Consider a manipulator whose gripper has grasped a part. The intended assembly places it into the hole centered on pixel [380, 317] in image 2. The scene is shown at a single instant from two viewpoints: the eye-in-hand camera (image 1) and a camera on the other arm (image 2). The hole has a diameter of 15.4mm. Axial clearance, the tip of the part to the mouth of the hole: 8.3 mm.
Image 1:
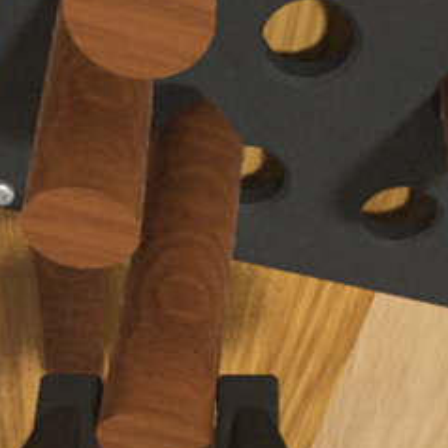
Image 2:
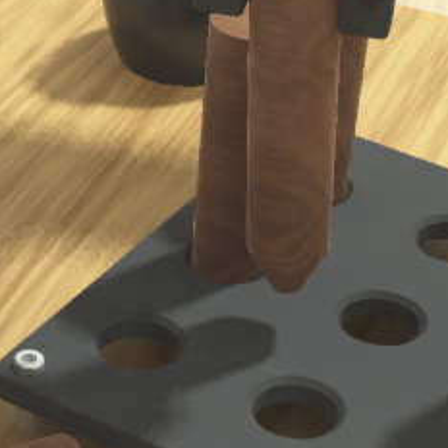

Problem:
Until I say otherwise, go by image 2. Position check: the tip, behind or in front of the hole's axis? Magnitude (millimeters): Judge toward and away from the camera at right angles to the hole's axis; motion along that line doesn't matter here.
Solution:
6 mm in front
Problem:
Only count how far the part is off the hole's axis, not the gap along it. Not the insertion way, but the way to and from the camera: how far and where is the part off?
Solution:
6 mm too close to the camera
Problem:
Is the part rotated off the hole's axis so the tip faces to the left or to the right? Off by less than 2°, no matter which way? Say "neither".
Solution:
Right
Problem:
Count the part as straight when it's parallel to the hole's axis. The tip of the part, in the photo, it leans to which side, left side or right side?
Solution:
right
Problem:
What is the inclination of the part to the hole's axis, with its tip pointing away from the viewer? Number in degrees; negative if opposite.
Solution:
0
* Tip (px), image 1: (203, 111)
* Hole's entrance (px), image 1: (308, 44)
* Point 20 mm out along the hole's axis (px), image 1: (312, 128)
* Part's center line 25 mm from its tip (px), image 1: (186, 223)
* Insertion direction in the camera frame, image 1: [0.00, -0.84, 0.54]
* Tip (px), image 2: (286, 285)
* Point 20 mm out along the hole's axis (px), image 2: (395, 227)
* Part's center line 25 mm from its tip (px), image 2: (290, 166)
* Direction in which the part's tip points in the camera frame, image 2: [0.02, 0.76, 0.65]
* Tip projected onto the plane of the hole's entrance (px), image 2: (282, 321)
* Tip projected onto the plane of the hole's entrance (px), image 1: (204, 78)
